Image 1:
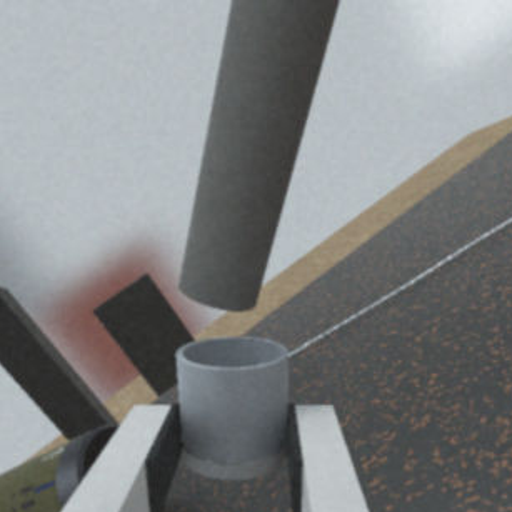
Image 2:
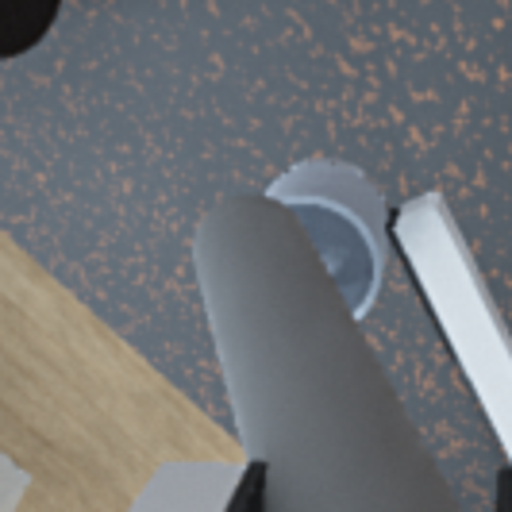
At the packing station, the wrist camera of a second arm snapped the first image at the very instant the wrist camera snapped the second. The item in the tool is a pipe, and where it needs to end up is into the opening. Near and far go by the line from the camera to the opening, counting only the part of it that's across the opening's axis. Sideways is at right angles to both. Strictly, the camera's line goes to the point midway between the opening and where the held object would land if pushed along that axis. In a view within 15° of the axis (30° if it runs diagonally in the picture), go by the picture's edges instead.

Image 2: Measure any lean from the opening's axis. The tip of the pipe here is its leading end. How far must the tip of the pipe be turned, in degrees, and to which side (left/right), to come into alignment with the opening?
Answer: 16 degrees, right
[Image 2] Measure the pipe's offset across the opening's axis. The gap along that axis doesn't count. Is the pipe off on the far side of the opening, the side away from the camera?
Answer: No
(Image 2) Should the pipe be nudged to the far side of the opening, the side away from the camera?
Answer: Yes
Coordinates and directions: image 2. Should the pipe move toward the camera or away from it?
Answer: away
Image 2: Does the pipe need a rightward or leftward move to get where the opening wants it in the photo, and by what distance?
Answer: Rightward, 11.7 mm
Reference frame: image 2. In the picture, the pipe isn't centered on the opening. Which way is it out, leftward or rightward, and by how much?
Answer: Leftward, 11.7 mm
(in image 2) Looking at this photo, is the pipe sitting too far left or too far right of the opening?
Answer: It's sitting too far left.
